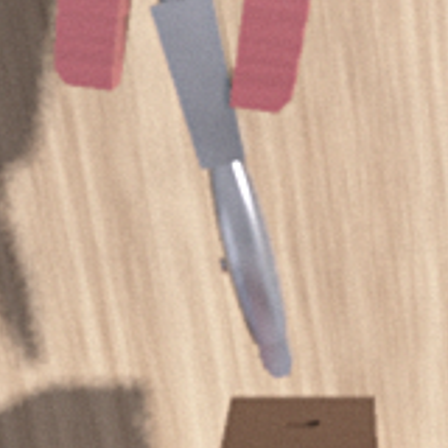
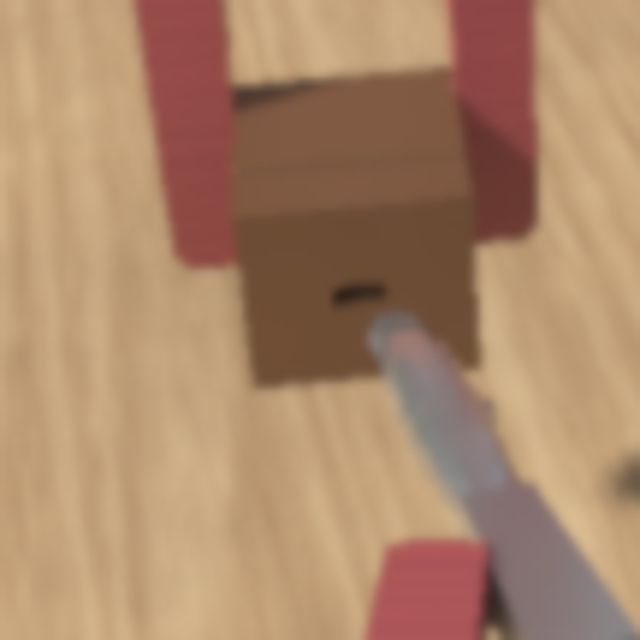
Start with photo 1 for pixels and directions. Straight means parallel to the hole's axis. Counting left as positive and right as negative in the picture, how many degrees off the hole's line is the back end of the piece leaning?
12°

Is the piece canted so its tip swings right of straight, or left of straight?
Right

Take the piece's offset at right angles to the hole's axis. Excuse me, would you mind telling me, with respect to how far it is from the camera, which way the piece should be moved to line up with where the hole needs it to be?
Farther from the camera

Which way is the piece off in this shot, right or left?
It's off to the left.
